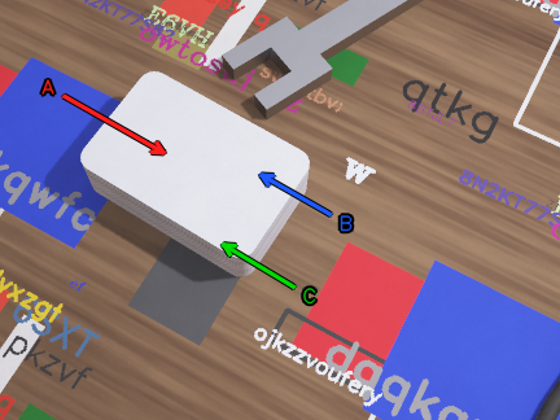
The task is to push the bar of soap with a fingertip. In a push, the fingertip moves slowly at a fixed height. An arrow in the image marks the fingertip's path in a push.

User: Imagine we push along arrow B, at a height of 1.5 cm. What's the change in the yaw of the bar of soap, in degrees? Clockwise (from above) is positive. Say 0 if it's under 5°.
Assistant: -9
